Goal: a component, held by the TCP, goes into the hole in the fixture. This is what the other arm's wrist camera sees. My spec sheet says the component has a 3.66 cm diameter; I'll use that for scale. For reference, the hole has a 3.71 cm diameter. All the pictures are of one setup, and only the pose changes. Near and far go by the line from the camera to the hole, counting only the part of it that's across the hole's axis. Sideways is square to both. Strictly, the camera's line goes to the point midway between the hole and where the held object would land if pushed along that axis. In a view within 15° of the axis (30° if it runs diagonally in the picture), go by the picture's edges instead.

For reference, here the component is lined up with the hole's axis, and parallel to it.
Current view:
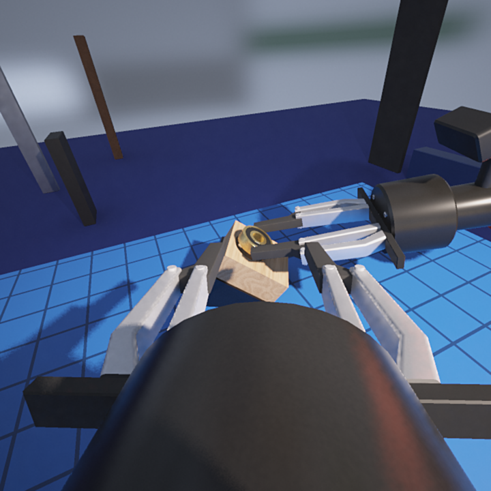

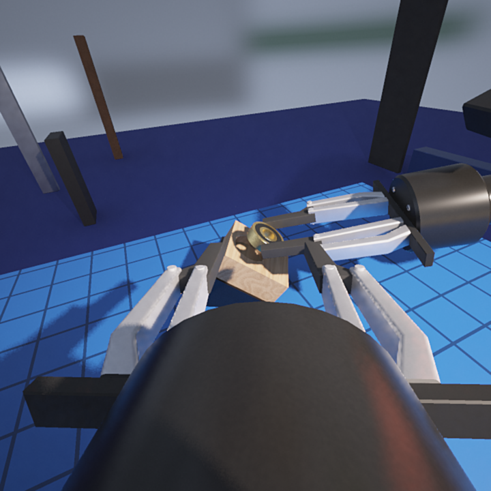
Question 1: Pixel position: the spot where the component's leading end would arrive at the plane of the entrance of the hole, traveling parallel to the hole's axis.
(251, 256)

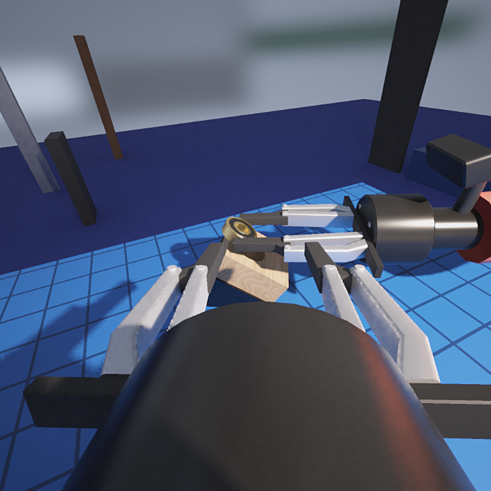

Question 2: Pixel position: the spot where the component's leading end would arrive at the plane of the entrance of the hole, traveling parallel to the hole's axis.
(234, 239)

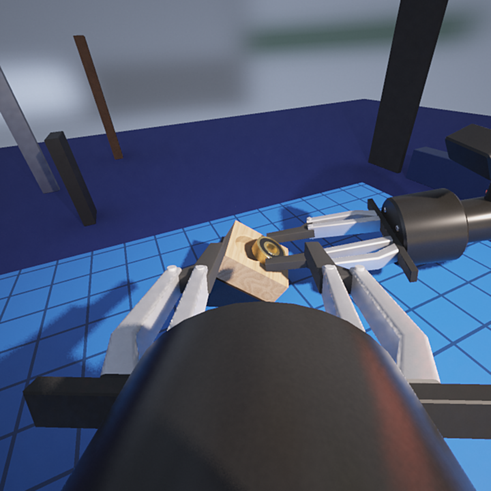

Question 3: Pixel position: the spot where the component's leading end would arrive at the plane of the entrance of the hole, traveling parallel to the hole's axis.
(266, 255)

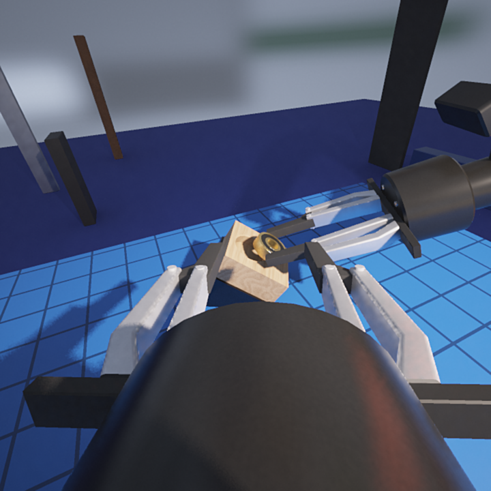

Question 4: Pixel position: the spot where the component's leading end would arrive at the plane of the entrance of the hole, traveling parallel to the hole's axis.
(264, 253)

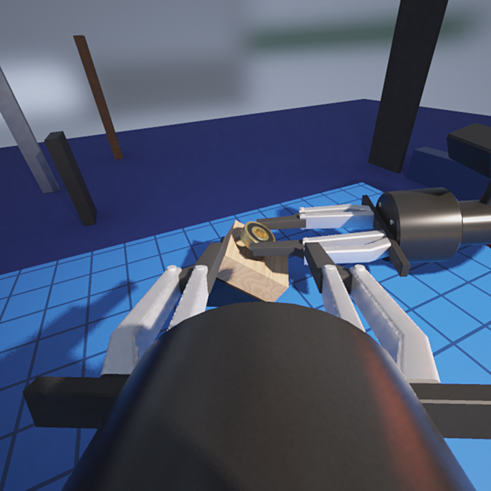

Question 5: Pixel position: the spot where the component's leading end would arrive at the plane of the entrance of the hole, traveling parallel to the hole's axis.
(249, 247)

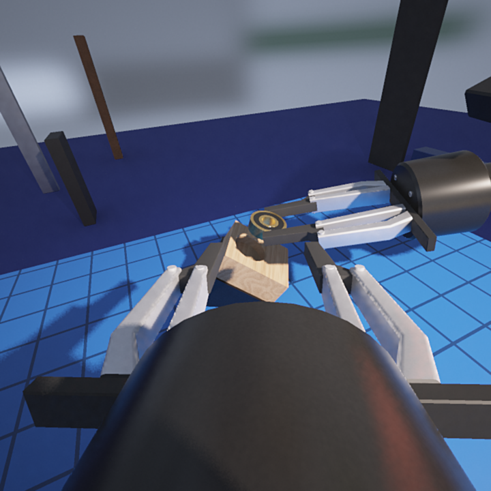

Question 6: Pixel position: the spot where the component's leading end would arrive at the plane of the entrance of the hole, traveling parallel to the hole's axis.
(250, 250)
